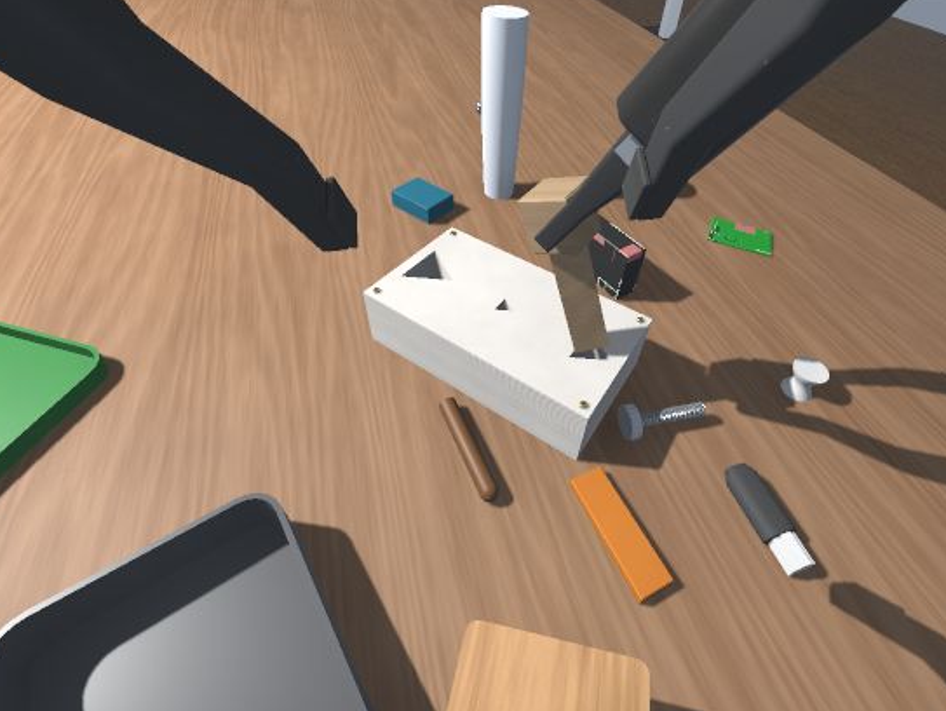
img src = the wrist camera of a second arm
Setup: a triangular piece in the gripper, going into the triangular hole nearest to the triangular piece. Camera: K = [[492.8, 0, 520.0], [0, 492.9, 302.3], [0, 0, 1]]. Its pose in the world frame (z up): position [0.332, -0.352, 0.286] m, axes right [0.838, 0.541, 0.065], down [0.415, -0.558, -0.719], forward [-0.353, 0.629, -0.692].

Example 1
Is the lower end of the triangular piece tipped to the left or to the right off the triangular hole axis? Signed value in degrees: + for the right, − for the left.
21

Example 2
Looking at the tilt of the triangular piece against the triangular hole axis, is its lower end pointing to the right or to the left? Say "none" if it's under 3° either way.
right

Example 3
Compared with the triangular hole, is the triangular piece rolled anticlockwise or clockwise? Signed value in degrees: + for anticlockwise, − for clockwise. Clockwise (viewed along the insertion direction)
2

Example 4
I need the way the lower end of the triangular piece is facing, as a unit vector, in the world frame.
[0.38, 0.00, -0.93]

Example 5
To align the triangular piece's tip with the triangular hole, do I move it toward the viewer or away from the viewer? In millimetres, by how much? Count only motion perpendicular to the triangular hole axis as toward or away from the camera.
toward, 2 mm

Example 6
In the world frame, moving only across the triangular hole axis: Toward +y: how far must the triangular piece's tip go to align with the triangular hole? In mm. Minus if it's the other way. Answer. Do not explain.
-2

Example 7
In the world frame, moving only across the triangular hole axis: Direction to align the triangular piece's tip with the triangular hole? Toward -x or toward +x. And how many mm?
0 mm

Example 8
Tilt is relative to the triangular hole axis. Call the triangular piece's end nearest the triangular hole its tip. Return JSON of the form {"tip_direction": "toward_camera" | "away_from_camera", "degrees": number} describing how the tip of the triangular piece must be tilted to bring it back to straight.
{"tip_direction": "away_from_camera", "degrees": 6}

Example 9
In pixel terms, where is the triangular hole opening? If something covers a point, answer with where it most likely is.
[589, 349]

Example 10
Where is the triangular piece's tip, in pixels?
[591, 343]

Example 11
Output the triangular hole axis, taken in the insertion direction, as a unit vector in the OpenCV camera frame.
[-0.06, 0.72, 0.69]

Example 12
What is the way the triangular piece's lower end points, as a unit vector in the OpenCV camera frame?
[0.26, 0.82, 0.51]

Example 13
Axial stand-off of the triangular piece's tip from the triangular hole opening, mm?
3 mm

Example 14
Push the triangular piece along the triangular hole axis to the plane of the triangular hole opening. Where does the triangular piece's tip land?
[590, 347]

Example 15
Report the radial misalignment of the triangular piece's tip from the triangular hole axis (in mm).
2 mm
